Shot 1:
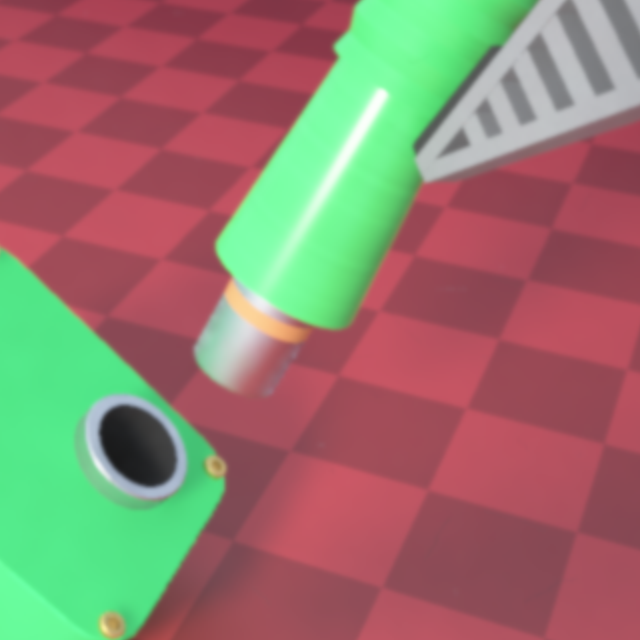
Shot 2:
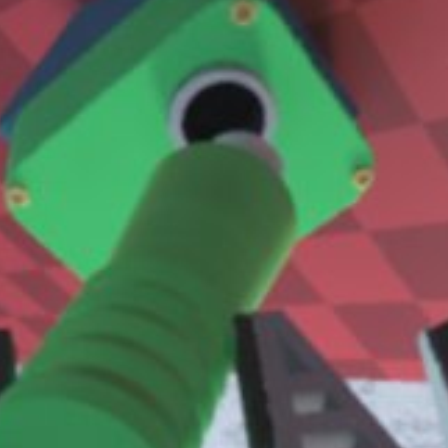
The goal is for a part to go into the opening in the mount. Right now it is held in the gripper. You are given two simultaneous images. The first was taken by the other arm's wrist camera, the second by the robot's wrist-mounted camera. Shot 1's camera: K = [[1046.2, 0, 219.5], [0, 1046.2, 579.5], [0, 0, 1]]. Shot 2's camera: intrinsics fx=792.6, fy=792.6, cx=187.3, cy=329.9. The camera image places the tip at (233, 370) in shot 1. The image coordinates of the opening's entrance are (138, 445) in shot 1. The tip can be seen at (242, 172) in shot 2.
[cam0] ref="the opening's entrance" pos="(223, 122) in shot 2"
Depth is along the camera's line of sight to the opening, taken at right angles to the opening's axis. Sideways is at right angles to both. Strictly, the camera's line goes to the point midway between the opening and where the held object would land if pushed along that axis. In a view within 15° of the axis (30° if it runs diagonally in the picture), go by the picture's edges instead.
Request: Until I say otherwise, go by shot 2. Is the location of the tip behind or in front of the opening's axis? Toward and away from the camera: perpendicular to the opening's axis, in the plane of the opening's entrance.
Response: in front

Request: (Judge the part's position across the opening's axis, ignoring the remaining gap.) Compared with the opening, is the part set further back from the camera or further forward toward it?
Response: Further forward

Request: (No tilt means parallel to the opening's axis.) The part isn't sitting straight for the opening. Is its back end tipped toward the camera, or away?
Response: Toward

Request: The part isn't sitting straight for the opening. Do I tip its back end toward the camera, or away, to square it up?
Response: Away

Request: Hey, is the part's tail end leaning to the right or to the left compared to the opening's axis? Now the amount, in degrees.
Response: 19 degrees left

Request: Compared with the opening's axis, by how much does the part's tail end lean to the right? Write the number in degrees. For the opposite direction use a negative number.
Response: -19
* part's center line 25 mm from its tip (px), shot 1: (302, 253)
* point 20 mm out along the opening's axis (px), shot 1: (195, 396)
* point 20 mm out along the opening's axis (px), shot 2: (237, 164)
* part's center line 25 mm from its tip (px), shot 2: (209, 233)
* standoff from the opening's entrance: 28.8 mm
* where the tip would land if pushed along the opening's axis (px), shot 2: (221, 111)
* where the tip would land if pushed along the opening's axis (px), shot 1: (148, 442)

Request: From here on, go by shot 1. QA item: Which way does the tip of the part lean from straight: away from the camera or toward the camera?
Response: The tip leans 14° toward the camera.

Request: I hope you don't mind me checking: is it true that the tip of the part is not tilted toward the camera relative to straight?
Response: No
